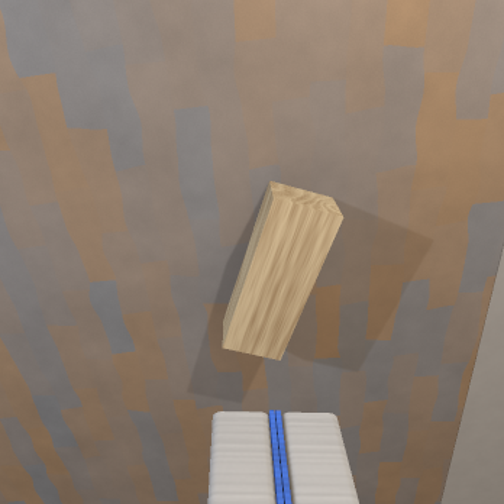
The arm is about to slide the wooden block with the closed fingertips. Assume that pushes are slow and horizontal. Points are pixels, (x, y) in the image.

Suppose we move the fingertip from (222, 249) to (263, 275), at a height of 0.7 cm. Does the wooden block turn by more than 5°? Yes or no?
Yes
